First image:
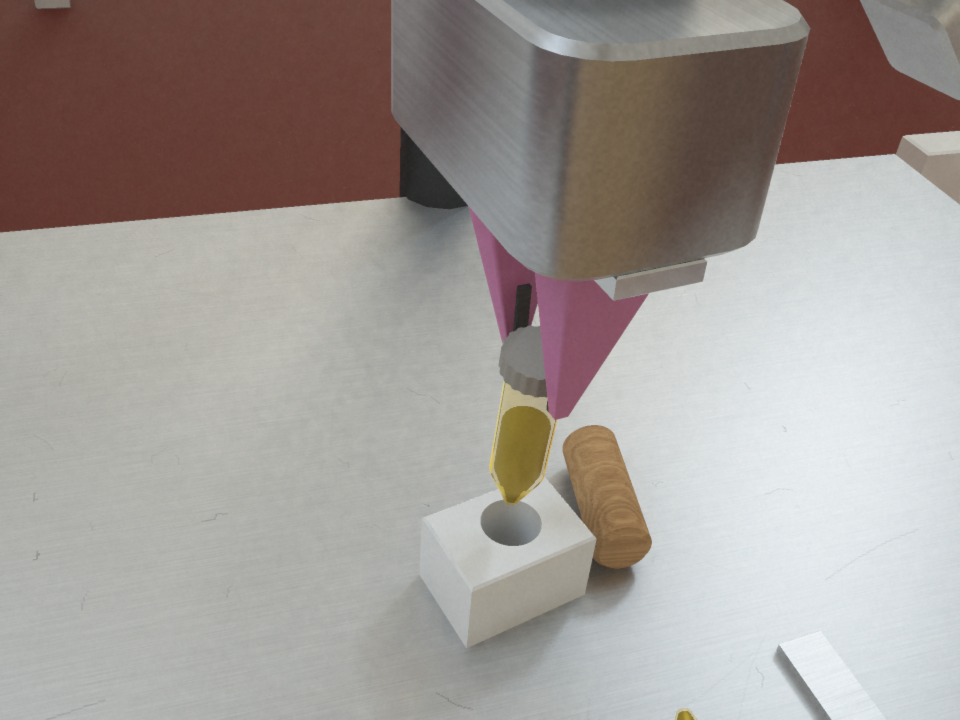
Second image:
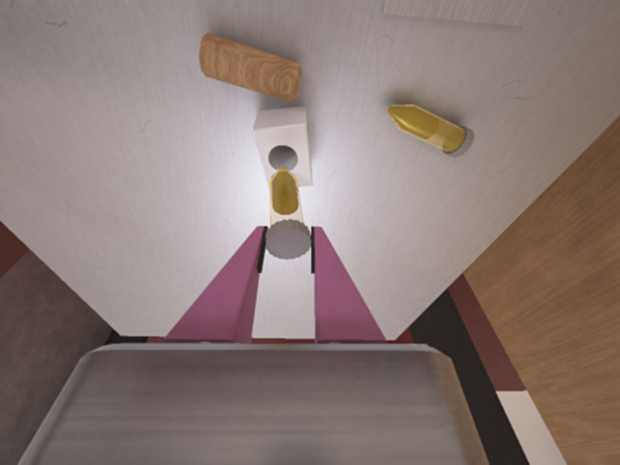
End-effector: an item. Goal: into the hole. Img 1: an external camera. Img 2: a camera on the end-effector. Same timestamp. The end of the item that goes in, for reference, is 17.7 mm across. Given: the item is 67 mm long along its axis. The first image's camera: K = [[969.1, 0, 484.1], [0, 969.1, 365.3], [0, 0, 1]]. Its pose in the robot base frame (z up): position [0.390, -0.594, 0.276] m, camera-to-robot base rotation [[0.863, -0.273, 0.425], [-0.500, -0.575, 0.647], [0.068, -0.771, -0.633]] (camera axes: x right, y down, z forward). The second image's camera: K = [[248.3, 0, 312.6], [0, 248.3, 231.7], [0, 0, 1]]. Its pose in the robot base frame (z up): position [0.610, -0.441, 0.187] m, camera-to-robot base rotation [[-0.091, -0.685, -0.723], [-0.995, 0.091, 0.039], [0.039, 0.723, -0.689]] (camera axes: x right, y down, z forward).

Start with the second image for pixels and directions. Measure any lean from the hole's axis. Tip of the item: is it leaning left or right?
Left.
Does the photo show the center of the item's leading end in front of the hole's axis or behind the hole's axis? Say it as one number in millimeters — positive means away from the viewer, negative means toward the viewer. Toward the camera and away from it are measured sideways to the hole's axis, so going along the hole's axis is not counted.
+1
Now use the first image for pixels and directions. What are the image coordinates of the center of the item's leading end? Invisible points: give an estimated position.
(511, 500)
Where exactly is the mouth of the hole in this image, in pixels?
(511, 522)
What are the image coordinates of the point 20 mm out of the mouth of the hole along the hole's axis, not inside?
(516, 480)
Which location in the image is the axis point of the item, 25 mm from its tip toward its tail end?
(520, 450)
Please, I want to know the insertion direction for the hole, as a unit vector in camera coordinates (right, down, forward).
[-0.07, 0.77, 0.63]
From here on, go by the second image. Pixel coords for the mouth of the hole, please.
(283, 159)
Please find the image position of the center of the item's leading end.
(282, 169)
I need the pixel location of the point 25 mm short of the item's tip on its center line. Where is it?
(284, 192)
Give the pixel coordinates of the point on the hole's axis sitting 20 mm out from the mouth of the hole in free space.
(281, 175)
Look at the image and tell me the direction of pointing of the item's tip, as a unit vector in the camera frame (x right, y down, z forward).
[-0.13, -0.72, 0.68]
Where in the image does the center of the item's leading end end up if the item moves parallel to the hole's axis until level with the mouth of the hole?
(283, 160)
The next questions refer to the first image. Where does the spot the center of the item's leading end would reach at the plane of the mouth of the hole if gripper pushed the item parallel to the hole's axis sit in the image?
(508, 522)
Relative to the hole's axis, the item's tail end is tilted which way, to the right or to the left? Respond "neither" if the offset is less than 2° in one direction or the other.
right
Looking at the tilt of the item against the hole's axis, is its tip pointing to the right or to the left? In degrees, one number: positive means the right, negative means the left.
-3
